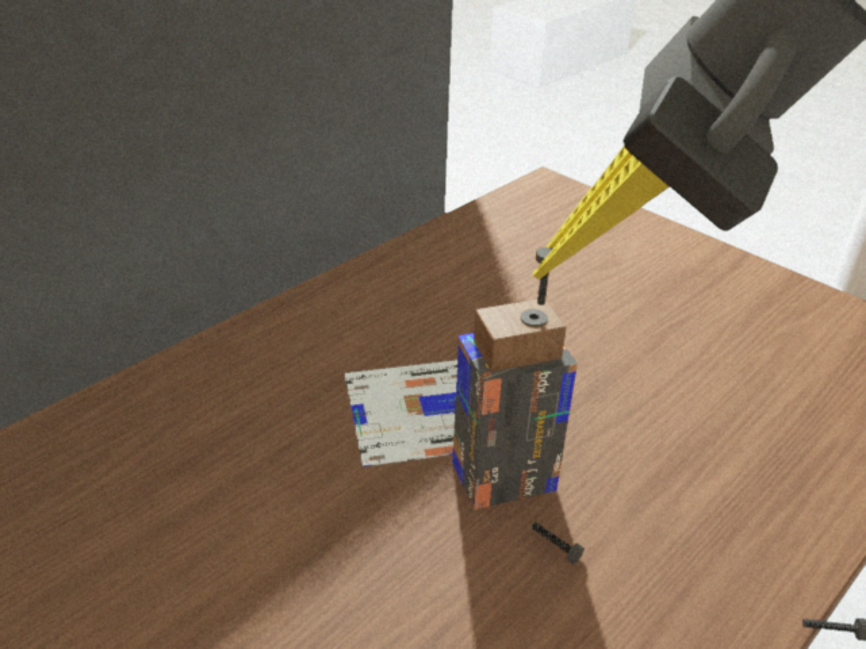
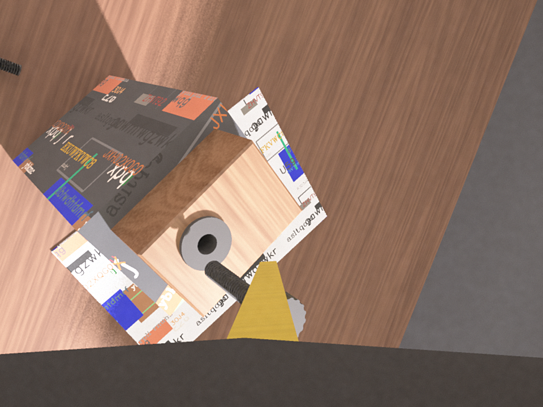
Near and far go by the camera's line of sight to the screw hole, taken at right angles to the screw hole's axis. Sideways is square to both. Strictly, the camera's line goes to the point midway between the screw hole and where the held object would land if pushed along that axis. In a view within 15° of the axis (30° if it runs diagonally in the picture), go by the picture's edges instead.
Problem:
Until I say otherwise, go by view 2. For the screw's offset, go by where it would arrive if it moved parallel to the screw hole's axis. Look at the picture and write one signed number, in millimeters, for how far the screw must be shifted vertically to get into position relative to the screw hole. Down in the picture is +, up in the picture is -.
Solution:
-5.4 mm

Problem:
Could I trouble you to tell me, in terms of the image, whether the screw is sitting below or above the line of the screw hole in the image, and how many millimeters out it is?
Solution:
Below, 5.4 mm
